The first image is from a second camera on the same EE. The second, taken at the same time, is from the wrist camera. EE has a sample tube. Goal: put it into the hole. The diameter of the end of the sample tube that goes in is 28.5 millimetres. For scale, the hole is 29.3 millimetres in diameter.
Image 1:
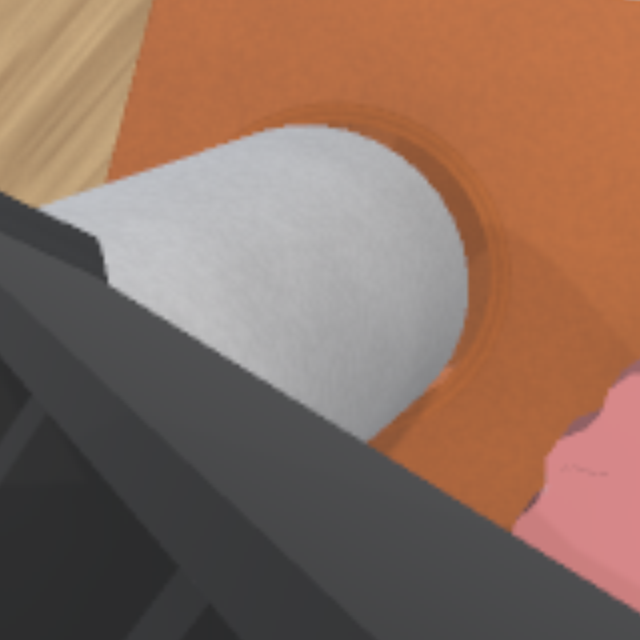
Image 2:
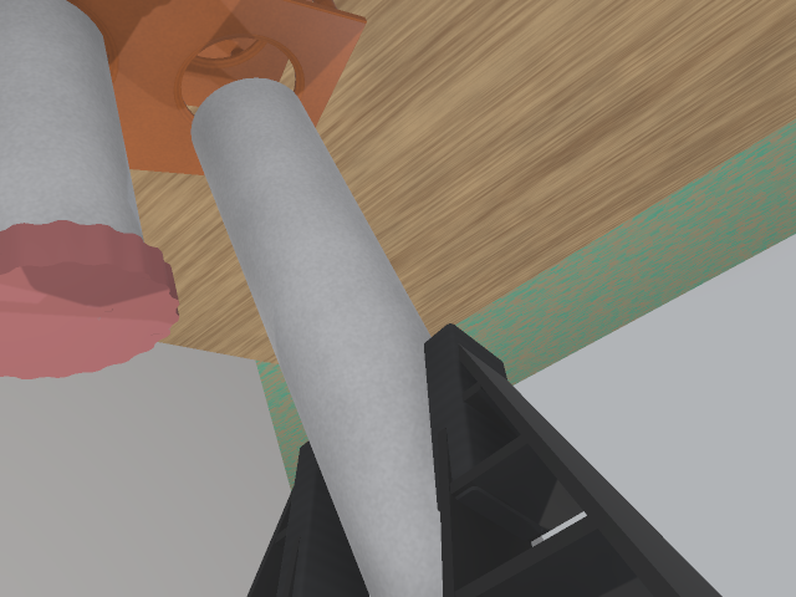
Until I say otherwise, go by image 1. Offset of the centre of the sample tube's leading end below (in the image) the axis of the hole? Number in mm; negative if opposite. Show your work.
Tip at [311, 278], hole at [331, 272]
Gap along the axis ≈ 11.9 mm
Pushed straight in, it lands at [341, 266]
Its miss has a component of 7.2 px toward the top of the picture
Scale that way ≈ 10.21 px/mm
Offset = 7.2 / 10.21 = 0.7 mm
So: -0.7
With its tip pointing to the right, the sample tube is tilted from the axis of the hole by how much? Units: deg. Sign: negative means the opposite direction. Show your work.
Tip at [311, 278]
20 mm back along its center line: [236, 320]
If it were straight, that would be at [251, 302]
The difference has a component of 14.8 px to the left
At about 11.96 px/mm, that's 14.8 / 11.96 = 1.2 mm
Its tail end leans asin(1.2 / 20) = 3° that way, so its tip points to the right
So: 3
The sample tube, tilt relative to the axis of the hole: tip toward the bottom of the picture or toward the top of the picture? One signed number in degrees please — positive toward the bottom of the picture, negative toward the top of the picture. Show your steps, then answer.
Tip at [311, 278]
20 mm back along its center line: [236, 320]
If it were straight, that would be at [251, 302]
The difference has a component of 19.0 px toward the bottom of the picture
At about 11.97 px/mm, that's 19.0 / 11.97 = 1.6 mm
Its tail end leans asin(1.6 / 20) = 5° that way, so its tip points toward the top of the picture
So: -5
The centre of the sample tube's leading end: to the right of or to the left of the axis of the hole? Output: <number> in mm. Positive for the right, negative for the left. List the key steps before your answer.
Tip at [311, 278], hole at [331, 272]
Gap along the axis ≈ 11.9 mm
Pushed straight in, it lands at [341, 266]
Its miss has a component of 9.6 px to the right
Scale that way ≈ 10.4 px/mm
Offset = 9.6 / 10.4 = 0.9 mm
So: 0.9
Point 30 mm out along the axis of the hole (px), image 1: [246, 308]
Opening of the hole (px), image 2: [241, 91]
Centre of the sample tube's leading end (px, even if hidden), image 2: [248, 126]
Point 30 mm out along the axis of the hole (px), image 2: [271, 178]
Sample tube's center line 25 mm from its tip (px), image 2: [281, 195]
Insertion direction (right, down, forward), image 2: [-0.35, -0.83, 0.43]
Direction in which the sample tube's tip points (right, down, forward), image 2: [-0.42, -0.77, 0.47]
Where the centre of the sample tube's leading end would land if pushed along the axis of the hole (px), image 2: [238, 93]
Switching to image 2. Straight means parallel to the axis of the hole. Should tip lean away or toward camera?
toward
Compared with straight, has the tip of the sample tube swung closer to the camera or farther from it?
farther
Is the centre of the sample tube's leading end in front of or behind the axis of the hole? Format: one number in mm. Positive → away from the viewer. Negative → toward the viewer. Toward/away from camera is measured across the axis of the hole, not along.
0.4
